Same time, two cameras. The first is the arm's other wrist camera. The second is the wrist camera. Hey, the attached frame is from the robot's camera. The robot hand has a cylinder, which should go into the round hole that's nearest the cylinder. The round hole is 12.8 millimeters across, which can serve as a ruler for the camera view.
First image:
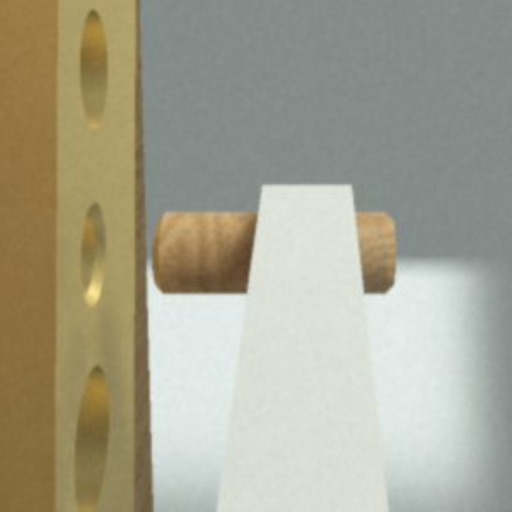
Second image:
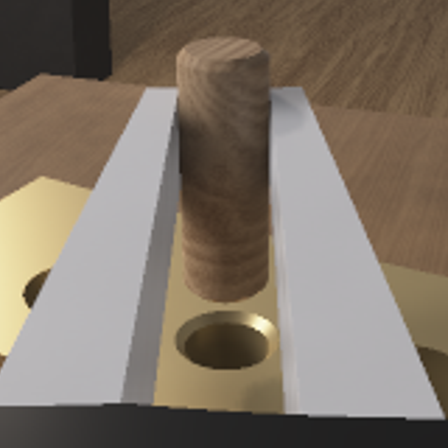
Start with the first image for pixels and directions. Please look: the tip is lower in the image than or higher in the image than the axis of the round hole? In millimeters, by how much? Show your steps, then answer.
Tip at [157, 253], round hole at [93, 253]
Gap along the axis ≈ 9.6 mm
Pushed straight in, it lands at [94, 253]
Its miss has a component of 0.3 px toward the top of the picture
Scale that way ≈ 6.72 px/mm
Offset = 0.3 / 6.72 = 0.0 mm
Final answer: 0.0 mm
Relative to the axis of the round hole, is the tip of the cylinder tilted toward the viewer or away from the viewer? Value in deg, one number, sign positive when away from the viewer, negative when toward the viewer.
0
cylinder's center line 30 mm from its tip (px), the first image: [356, 253]
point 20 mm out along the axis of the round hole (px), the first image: [226, 253]
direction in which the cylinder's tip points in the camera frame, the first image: [-1.00, 0.00, -0.01]
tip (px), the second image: [226, 284]
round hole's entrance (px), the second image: [227, 338]
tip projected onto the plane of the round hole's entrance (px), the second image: [227, 338]
